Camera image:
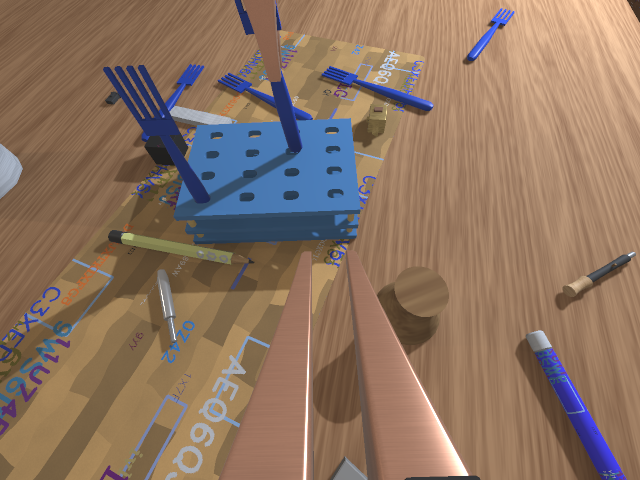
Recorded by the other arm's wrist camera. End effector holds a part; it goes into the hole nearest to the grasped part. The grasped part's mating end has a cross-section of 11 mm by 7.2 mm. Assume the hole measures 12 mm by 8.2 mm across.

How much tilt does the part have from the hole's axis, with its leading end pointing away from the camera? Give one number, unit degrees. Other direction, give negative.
7
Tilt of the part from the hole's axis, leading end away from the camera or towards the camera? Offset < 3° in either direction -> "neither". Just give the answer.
Away
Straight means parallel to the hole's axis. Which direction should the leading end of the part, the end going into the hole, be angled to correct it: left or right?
left
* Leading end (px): (296, 150)
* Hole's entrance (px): (292, 151)
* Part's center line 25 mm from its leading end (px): (290, 127)
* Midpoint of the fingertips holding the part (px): (275, 74)
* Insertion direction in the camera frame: [0.04, 0.49, 0.87]
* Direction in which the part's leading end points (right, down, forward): [0.11, 0.37, 0.92]
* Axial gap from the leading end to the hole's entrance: 1 mm
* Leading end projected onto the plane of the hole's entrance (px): (296, 151)
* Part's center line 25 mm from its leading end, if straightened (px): (293, 124)
